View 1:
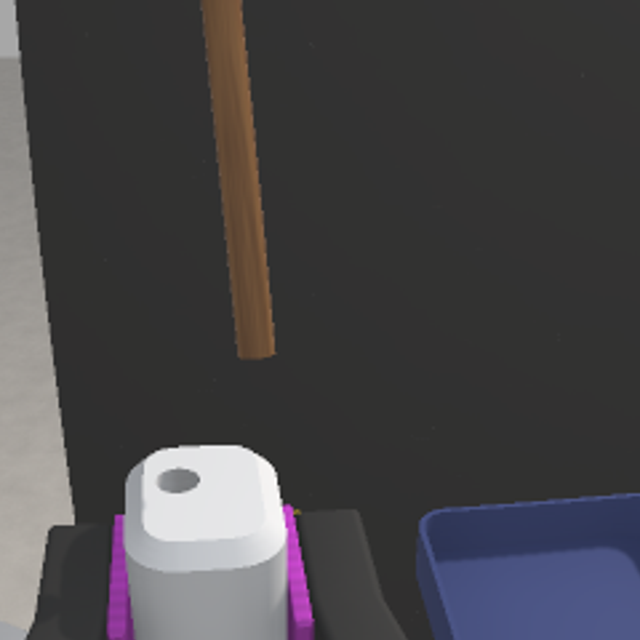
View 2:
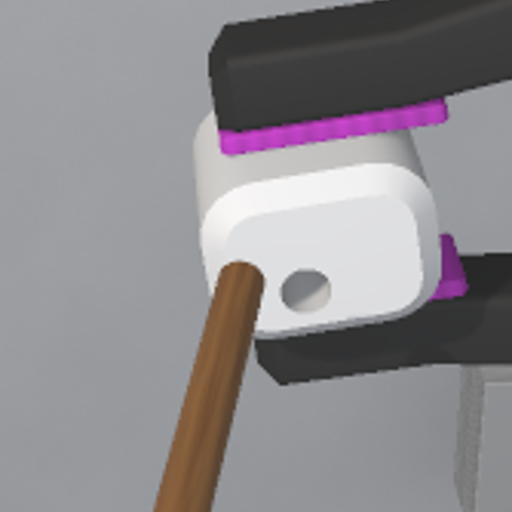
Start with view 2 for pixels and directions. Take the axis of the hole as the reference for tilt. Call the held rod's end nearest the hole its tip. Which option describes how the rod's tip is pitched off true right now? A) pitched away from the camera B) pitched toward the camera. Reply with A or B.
B

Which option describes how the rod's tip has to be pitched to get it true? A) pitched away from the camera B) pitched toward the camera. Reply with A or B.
A

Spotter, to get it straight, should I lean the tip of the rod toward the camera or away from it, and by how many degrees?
Away from the camera, 3.4°

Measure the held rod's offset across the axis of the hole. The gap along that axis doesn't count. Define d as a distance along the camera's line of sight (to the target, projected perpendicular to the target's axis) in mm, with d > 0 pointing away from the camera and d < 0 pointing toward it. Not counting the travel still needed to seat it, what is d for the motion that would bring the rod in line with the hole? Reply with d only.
9.3

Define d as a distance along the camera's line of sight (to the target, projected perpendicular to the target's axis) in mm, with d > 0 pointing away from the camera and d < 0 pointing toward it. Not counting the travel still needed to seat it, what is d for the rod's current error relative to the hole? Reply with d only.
-9.3

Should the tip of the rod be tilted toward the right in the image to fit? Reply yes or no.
no

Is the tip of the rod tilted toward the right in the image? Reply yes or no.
yes

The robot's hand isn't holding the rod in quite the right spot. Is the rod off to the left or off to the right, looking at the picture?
It's off to the left.

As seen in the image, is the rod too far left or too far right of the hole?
Too far left
